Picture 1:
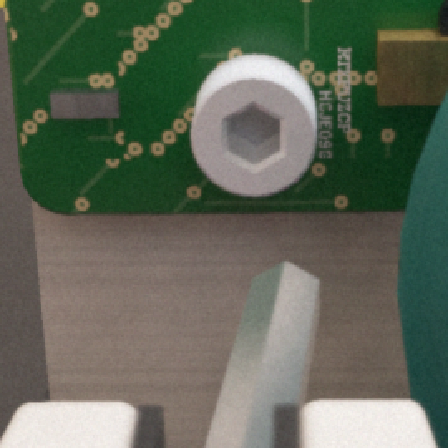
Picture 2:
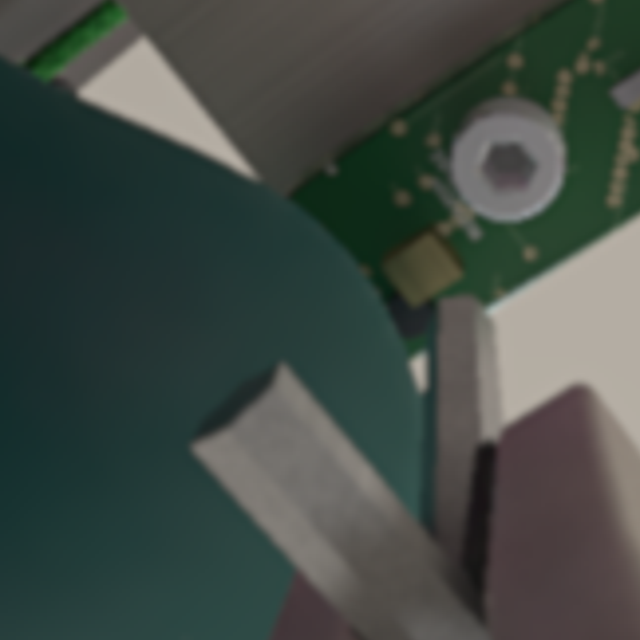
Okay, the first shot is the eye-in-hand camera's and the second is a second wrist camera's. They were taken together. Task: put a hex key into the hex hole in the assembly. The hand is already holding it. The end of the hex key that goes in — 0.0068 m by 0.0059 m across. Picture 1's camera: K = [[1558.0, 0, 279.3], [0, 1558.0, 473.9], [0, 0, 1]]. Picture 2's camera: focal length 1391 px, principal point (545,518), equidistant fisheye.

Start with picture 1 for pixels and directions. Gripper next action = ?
Tilt the hex key's tail end 4° right, pivoting on its tip. Move the hex key 4.1 mm left and 1.2 mm to the far side. Then slide it straight in.
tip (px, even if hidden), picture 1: (286,295)
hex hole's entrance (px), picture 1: (253,137)
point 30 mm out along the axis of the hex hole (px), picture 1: (246,227)
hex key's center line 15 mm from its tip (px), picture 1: (270,364)
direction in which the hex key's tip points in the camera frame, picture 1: [0.09, -0.47, 0.88]
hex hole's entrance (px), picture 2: (506,166)
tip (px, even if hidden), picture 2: (460,323)
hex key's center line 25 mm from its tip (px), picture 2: (462,423)
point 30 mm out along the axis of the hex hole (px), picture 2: (496,234)
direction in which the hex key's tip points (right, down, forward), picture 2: [-0.06, -0.46, 0.88]
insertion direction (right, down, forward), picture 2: [0.01, -0.49, 0.87]
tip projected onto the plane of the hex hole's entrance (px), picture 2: (485,189)
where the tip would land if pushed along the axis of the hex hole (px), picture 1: (288,129)
